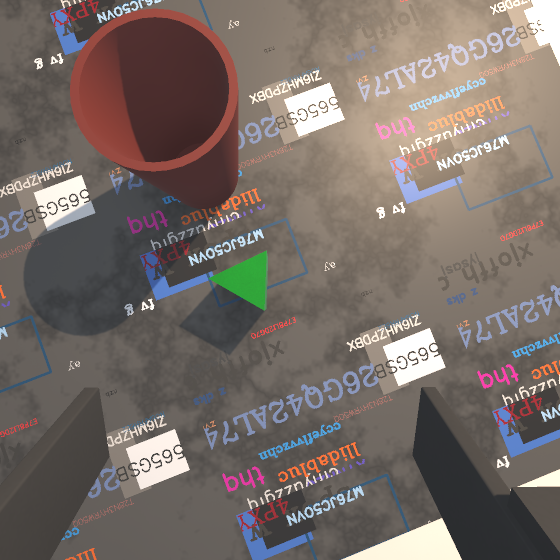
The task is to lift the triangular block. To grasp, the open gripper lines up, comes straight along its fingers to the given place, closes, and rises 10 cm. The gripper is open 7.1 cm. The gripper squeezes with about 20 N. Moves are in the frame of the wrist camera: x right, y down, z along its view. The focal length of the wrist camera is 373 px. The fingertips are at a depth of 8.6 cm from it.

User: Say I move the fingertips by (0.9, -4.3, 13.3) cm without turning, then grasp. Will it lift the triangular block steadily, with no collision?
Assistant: No
